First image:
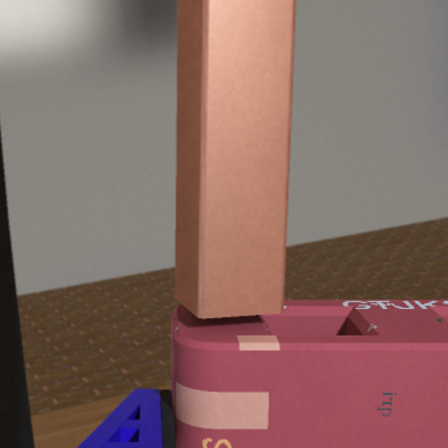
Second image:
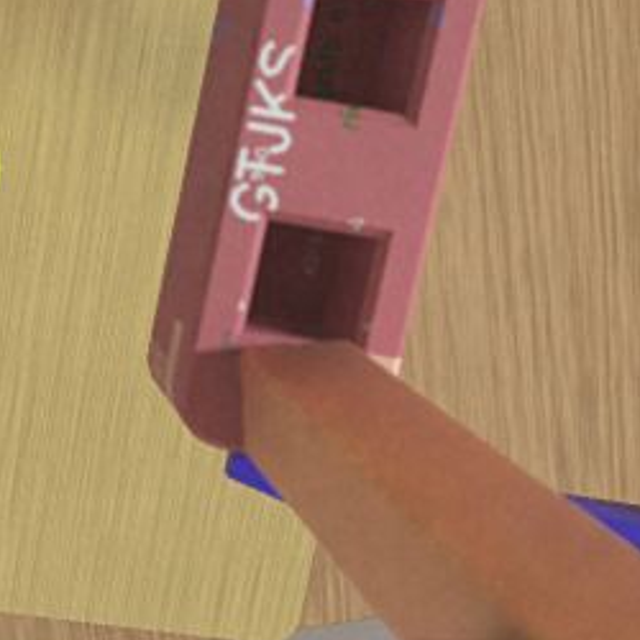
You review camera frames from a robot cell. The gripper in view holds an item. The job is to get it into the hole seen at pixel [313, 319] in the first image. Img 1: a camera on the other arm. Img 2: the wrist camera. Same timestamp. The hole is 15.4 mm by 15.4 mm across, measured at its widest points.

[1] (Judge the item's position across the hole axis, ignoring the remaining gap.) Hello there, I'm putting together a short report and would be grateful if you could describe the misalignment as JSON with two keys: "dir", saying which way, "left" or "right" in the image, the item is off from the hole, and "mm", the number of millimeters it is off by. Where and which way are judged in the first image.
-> {"dir": "left", "mm": 14.7}
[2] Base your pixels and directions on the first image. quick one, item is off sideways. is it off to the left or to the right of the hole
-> to the left
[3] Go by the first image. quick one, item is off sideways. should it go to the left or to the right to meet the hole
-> to the right
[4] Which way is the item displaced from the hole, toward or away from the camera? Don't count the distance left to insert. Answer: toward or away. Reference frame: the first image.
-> toward
